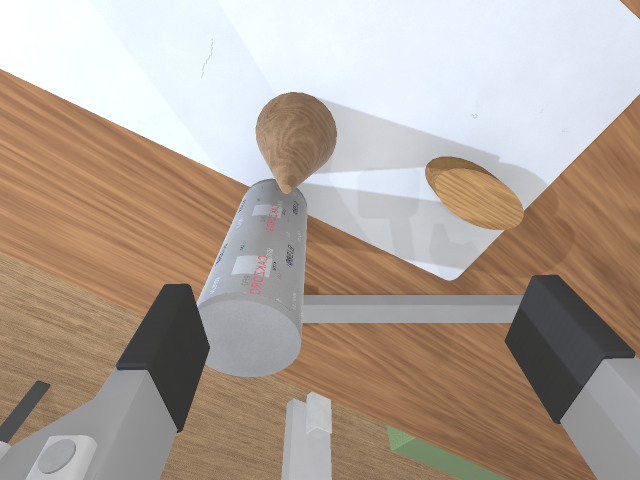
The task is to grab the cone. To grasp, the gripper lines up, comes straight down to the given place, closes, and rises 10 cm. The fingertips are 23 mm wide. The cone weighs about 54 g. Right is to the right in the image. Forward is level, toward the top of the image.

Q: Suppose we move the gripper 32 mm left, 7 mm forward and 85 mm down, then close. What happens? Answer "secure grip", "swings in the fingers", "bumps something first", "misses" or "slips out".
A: secure grip

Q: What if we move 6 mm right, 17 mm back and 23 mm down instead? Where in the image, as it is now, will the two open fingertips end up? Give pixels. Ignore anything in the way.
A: (245, 303) and (483, 297)

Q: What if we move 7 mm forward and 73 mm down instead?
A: (246, 189) and (437, 184)

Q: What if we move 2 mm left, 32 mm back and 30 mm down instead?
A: (234, 318) and (448, 313)

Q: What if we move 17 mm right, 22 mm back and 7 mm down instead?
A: (272, 348) and (536, 342)

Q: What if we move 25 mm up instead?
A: (166, 405) and (577, 396)

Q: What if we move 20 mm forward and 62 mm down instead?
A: (237, 170) and (452, 165)
